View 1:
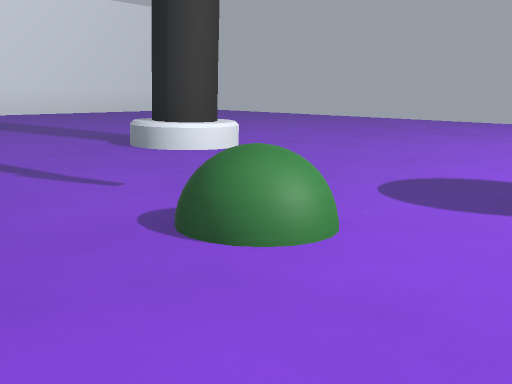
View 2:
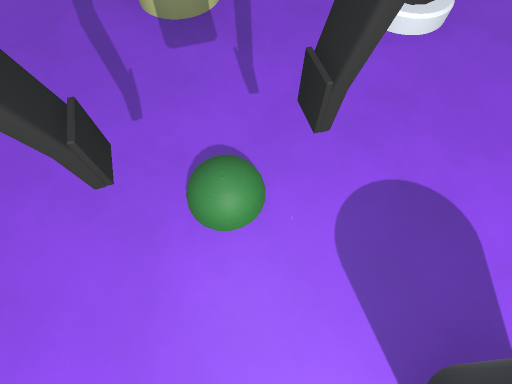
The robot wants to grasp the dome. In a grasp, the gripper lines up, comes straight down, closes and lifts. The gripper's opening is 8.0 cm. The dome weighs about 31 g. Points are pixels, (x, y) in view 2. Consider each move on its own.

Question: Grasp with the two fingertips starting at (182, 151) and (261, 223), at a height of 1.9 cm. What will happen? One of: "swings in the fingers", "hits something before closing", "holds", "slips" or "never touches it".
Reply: slips

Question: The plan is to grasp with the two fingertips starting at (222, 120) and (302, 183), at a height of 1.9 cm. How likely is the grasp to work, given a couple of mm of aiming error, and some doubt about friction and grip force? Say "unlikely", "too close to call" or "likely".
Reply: unlikely

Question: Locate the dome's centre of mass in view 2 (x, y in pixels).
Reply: (225, 186)
